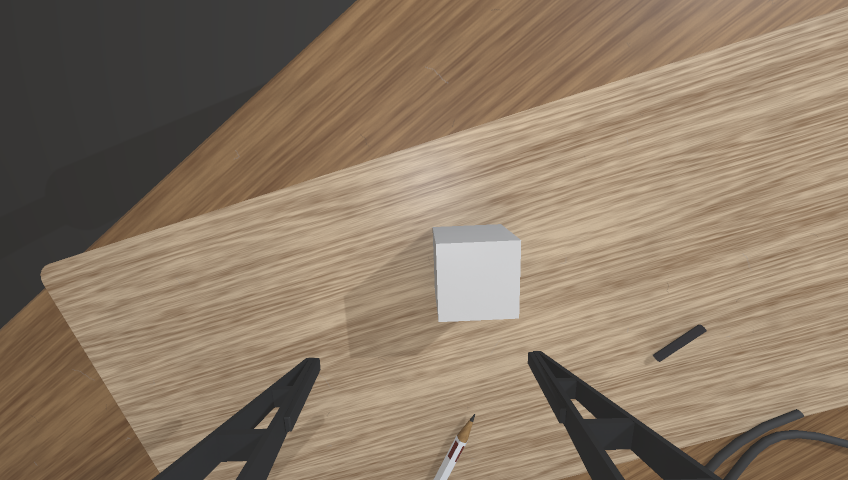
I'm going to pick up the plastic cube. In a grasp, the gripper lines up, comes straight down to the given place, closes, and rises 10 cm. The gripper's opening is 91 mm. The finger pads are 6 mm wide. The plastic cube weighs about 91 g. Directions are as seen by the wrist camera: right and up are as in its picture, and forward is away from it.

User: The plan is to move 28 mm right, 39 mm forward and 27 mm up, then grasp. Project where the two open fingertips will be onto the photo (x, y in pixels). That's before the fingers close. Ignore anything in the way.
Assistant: (392, 289) and (556, 284)

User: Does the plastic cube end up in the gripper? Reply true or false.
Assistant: false
